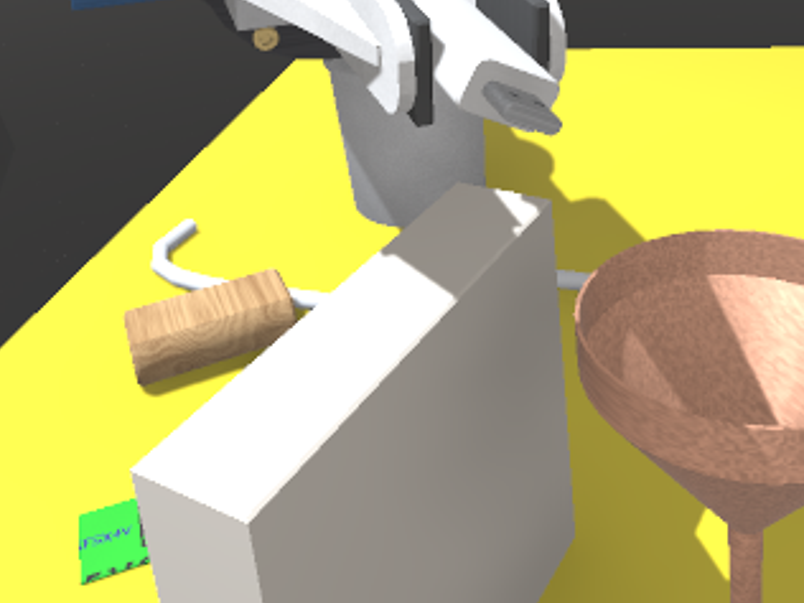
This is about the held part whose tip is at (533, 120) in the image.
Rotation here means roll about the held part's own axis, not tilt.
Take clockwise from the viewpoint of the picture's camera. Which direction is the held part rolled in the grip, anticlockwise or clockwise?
clockwise

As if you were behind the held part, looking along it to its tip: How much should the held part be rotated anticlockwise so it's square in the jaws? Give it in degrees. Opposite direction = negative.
-27.8

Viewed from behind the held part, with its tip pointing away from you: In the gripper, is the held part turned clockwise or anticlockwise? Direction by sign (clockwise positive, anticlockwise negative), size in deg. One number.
-27.8

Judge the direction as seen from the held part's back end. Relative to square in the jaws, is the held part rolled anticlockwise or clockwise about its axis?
anticlockwise
